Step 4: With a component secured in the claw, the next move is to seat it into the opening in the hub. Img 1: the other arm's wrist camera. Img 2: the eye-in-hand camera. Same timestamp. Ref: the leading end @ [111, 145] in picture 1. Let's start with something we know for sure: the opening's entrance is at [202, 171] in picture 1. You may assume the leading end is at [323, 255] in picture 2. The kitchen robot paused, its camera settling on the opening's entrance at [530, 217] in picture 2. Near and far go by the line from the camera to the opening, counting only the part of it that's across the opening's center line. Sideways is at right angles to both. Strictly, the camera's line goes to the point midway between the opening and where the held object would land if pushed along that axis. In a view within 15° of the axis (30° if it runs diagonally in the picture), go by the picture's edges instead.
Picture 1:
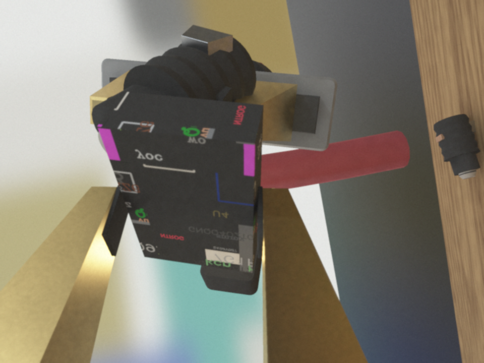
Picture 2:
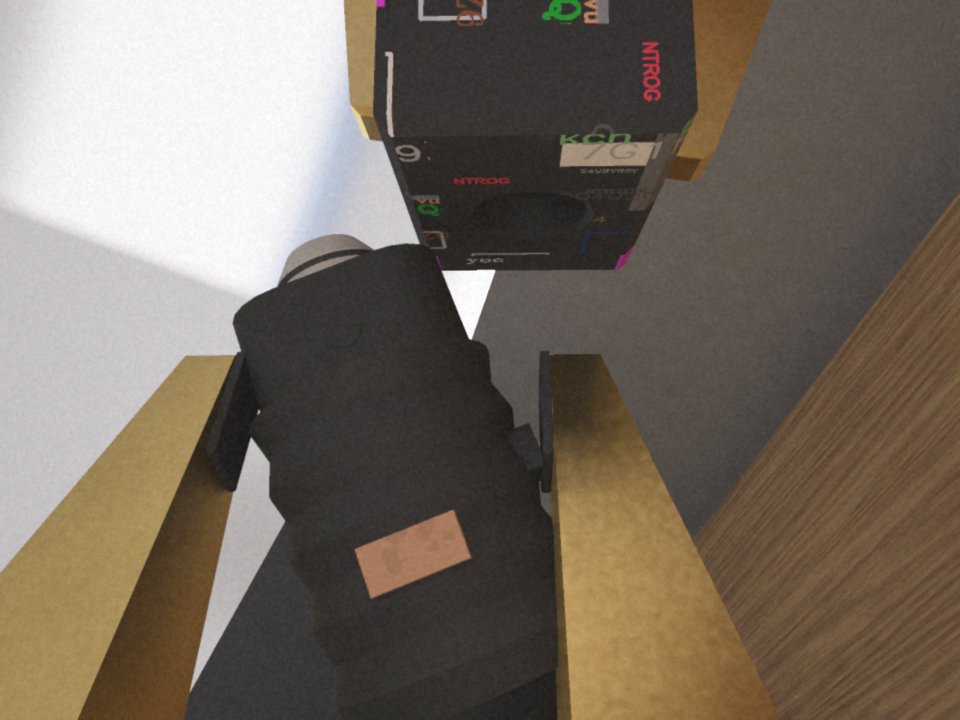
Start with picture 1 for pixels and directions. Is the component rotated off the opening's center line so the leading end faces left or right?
Left

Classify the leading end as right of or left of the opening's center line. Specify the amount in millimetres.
Left, 28.1 mm

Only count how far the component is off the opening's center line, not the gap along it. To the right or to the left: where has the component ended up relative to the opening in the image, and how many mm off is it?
To the left, 28.1 mm
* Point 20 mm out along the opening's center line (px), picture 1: [217, 129]
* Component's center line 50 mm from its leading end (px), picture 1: [205, 83]
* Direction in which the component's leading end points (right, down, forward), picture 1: [-0.52, 0.56, -0.65]
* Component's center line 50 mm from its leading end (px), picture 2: [441, 583]
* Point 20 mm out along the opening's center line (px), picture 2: [531, 352]
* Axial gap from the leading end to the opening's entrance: 4.8 mm
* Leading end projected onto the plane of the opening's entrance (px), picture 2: [324, 224]
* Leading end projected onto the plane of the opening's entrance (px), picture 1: [105, 155]

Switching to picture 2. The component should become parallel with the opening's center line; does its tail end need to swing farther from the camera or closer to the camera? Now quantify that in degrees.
Farther, 9 degrees

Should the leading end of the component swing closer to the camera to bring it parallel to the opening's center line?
Yes
